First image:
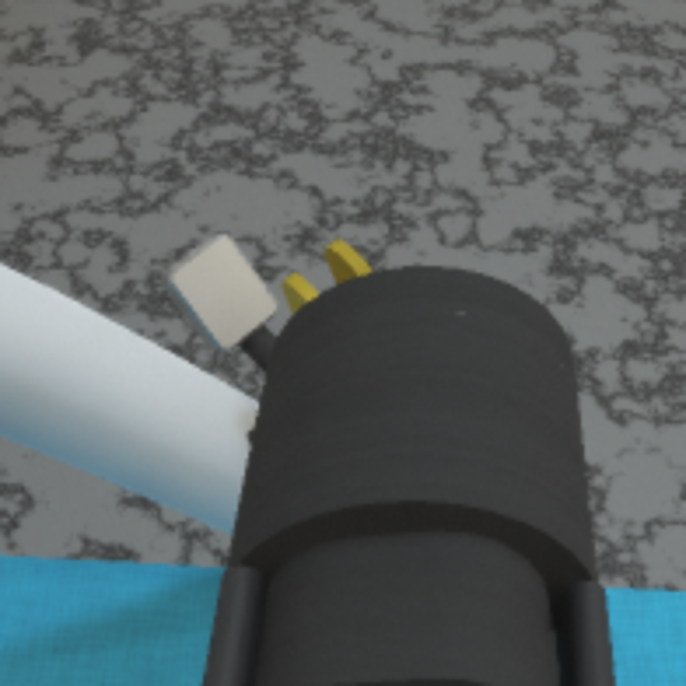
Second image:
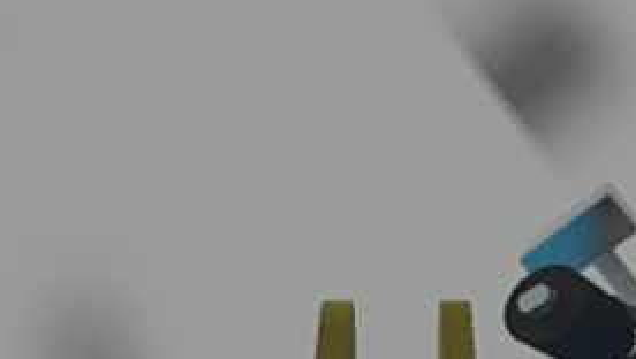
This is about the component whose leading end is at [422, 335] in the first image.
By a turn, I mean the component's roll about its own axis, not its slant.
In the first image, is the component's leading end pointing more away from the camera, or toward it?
away
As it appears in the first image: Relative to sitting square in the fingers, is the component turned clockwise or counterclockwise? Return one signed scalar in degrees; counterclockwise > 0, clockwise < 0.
9.5
